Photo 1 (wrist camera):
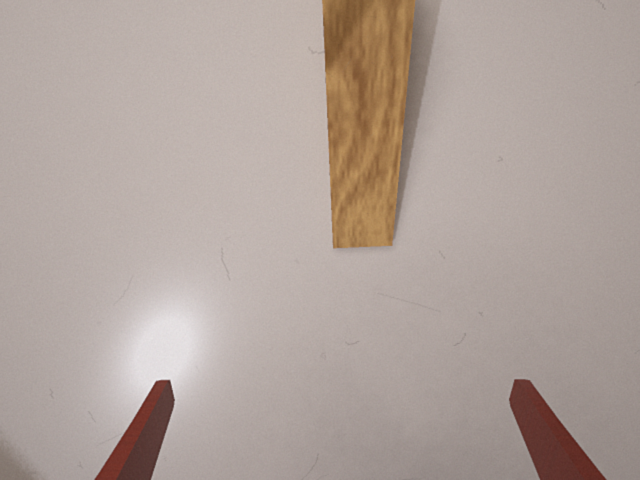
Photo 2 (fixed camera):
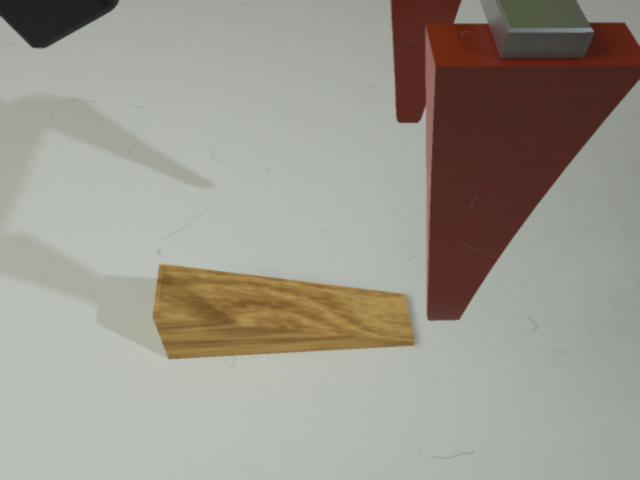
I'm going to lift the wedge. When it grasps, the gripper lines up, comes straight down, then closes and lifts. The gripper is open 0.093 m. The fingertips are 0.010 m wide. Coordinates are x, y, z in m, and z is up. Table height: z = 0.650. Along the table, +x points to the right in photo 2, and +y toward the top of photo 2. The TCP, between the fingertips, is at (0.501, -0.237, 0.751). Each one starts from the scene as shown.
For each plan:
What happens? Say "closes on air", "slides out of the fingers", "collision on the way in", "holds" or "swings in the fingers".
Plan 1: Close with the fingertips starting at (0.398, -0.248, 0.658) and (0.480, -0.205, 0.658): collision on the way in
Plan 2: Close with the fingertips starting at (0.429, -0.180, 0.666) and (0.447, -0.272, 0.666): holds
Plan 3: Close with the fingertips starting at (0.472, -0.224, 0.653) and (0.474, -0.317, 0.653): collision on the way in
